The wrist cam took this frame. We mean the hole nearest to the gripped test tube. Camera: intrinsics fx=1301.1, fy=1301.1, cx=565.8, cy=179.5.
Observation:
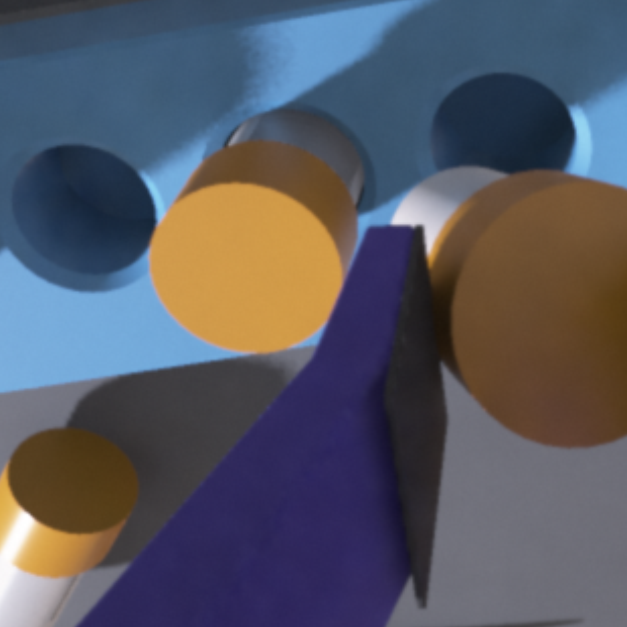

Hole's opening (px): (502, 148)
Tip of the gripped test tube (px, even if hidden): (465, 246)
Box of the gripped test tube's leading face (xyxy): [394, 174, 535, 317]
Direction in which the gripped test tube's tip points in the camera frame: [-0.29, -0.08, 0.95]
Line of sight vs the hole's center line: 22.9 degrees
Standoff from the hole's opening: 2.7 cm
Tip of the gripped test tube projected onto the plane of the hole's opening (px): (480, 161)
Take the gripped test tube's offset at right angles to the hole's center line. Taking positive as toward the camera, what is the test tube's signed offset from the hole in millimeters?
-3 mm
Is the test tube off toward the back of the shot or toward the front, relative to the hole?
Toward the back
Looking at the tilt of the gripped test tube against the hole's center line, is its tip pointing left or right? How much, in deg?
Left, 14.2 degrees
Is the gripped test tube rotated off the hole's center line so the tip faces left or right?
Left
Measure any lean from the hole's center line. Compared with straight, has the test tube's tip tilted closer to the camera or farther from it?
Farther from the camera.
